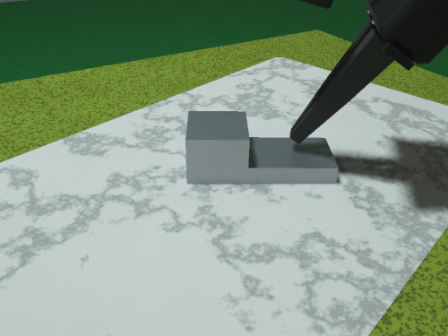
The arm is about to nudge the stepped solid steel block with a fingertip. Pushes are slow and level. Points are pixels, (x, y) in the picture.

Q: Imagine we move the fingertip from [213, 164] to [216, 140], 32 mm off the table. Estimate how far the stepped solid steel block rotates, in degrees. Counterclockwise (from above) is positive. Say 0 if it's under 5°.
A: -16
